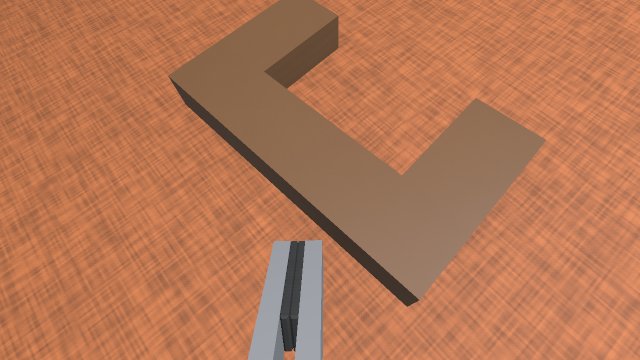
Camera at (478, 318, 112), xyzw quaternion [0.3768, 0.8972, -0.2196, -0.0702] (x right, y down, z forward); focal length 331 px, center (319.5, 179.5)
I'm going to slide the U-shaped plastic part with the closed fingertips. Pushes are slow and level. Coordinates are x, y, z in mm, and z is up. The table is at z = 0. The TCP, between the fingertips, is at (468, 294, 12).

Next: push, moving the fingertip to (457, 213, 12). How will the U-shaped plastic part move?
It slides along with almost no turn.
